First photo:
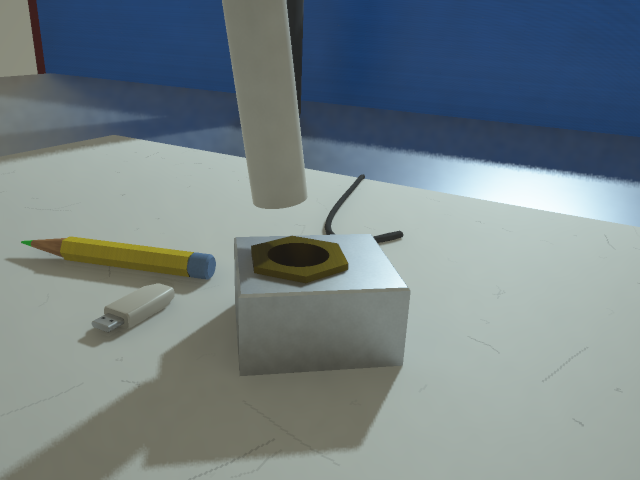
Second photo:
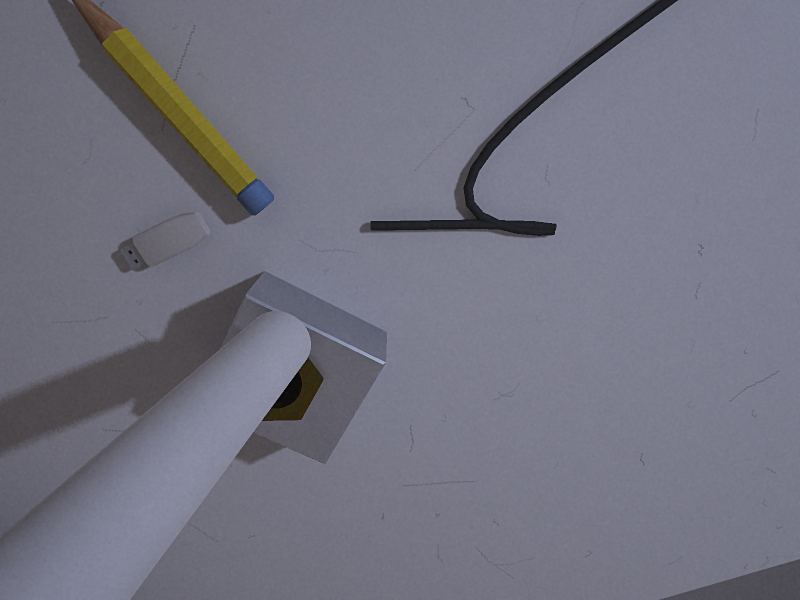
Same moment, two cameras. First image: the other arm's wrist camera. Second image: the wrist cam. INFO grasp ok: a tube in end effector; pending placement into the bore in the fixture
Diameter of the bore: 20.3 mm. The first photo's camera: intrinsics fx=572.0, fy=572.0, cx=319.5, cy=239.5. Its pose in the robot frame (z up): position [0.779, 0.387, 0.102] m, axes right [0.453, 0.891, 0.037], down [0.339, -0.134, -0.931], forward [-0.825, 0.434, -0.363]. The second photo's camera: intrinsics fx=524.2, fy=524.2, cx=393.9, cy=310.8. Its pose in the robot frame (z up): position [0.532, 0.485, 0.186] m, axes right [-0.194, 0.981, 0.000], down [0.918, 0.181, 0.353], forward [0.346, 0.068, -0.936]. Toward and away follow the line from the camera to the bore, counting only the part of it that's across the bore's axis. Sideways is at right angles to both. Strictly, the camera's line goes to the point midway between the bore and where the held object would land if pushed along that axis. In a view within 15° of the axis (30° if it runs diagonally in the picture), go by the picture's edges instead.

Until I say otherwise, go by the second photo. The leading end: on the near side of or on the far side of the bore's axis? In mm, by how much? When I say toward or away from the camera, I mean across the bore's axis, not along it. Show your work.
The second photo: leading end at [279, 341], bore at [271, 382]
The first photo: leading end at [280, 198], bore at [298, 254]
Let g be the gap along the axis, d the offset away from the second photo's camera, and s the offset to the right in the second photo
s ≈ -3.3 mm
In the second photo it looks -12.0 mm out along the axis: 0.52 g + 0.86 d + 0.01 s = -12.0
In the first photo it looks 19.4 mm out along the axis: 0.92 g - 0.38 d + 0.07 s = 19.4
Solving: g = 12.5 mm, d = -21.5 mm
Answer: 21.5 mm to the near side

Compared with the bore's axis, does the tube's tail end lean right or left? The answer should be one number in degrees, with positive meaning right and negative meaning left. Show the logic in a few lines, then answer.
Leading end at [279, 341]
50 mm back along its center line: [198, 428]
If it were straight, that would be at [231, 437]
The difference has a component of 33.6 px left
At about 4.84 px/mm, that's 33.6 / 4.84 = 6.9 mm
Its tail end leans asin(6.9 / 50) = 8° that way, so its leading end points right
Answer: -8
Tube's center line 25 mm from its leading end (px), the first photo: [271, 128]
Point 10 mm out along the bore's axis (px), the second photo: [264, 397]
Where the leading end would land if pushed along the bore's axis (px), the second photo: [287, 326]
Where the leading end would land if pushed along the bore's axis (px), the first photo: [279, 231]
